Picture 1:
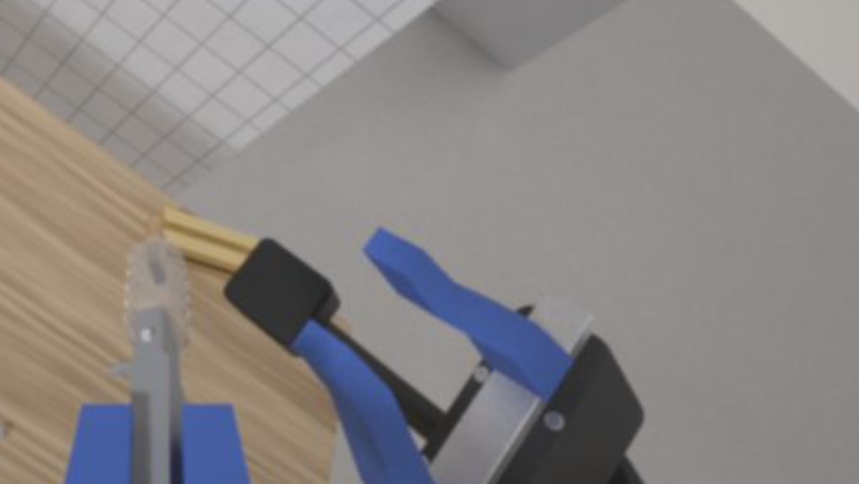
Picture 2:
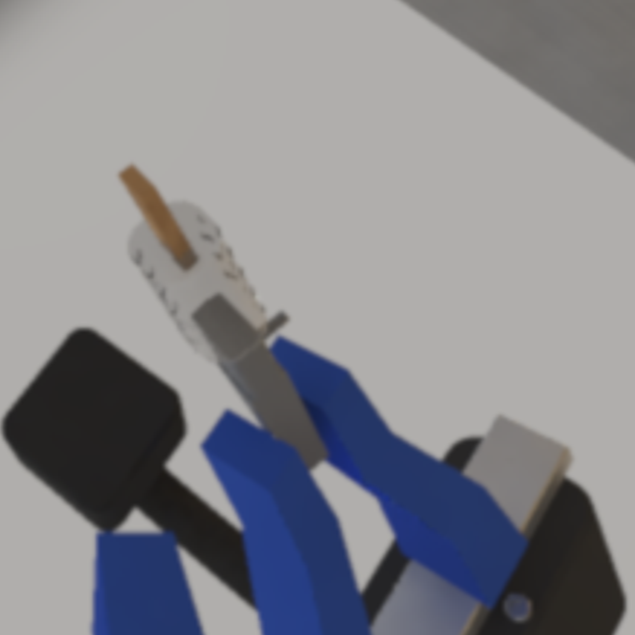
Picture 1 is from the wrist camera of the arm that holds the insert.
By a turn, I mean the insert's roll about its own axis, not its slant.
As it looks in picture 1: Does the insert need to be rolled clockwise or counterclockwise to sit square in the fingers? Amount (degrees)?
clockwise, 17 degrees
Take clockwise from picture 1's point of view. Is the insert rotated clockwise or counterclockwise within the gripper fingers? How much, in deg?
counterclockwise, 17 degrees
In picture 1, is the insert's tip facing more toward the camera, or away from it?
away
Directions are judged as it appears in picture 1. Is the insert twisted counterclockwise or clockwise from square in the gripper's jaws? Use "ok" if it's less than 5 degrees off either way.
counterclockwise
